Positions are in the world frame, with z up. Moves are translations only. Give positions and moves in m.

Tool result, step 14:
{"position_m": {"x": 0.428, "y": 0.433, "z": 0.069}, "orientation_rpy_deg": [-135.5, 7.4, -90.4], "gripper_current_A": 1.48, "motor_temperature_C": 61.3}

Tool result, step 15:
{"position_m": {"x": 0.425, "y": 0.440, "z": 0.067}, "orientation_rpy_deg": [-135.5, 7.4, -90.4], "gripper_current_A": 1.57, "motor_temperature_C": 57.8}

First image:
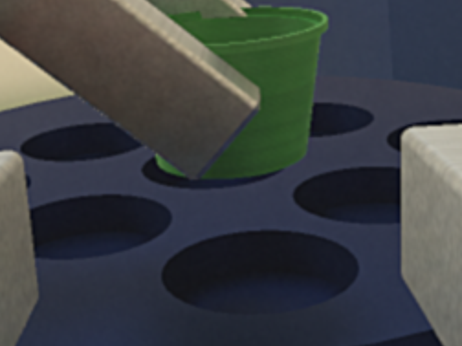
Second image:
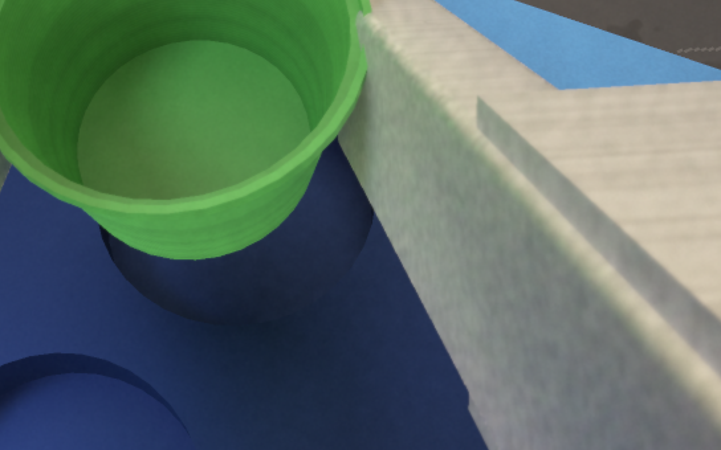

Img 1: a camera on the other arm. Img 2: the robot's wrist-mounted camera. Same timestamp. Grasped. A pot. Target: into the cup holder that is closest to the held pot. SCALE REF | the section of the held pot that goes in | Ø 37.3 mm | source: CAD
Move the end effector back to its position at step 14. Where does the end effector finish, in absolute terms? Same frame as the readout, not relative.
{"x": 0.428, "y": 0.433, "z": 0.069}
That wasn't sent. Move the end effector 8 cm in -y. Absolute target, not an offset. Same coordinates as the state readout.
{"x": 0.425, "y": 0.360, "z": 0.067}
